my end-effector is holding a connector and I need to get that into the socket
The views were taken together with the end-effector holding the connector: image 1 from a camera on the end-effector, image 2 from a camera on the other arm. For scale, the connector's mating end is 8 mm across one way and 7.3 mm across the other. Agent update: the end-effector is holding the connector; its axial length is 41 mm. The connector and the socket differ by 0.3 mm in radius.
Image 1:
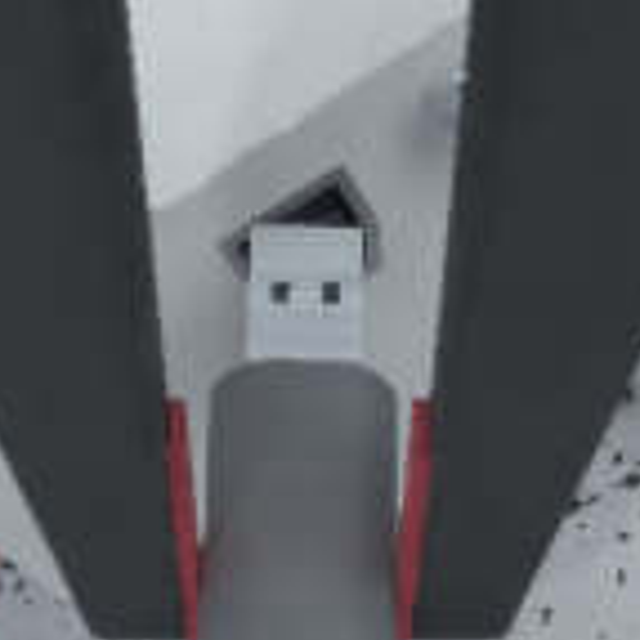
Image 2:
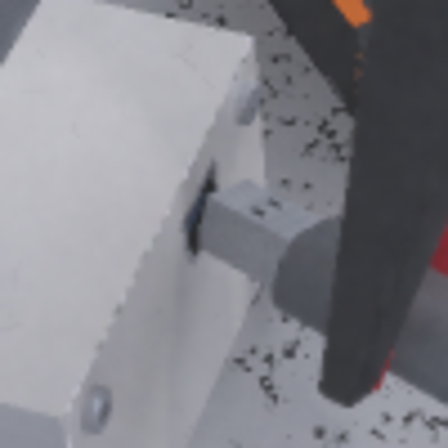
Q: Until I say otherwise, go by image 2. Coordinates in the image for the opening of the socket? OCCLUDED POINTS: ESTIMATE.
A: [201, 216]

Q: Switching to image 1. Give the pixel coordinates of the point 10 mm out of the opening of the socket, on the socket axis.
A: [339, 348]

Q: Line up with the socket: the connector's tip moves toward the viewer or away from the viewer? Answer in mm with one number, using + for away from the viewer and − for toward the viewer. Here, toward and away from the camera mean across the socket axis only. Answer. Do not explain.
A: +1.3

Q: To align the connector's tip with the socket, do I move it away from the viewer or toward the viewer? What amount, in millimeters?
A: Away, 1.3 mm

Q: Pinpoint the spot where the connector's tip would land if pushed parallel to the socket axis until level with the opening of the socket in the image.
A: [300, 238]

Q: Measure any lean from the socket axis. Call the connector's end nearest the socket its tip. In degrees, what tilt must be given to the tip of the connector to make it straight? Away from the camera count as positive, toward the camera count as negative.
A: +6°

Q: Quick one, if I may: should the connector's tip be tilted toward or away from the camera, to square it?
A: Away

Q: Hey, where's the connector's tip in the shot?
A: [307, 259]

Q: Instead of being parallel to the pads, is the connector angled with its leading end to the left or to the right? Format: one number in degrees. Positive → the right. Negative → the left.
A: +1

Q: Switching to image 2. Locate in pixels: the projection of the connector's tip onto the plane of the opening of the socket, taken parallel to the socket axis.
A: [200, 209]

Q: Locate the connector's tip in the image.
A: [218, 213]

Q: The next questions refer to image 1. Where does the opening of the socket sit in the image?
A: [309, 249]

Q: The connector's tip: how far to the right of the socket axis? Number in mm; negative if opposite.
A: -0.4

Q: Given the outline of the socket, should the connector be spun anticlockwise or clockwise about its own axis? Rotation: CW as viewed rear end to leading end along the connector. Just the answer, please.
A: Anticlockwise

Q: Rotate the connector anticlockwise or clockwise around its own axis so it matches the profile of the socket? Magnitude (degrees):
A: Anticlockwise, 28°

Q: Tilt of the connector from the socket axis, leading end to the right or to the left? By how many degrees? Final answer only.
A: Right, 15°

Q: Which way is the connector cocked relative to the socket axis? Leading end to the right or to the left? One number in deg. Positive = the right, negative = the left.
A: +15

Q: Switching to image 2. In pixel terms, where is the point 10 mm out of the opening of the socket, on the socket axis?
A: [282, 236]

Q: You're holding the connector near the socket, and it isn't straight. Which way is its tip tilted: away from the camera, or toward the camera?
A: away

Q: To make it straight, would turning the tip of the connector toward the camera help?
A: Yes
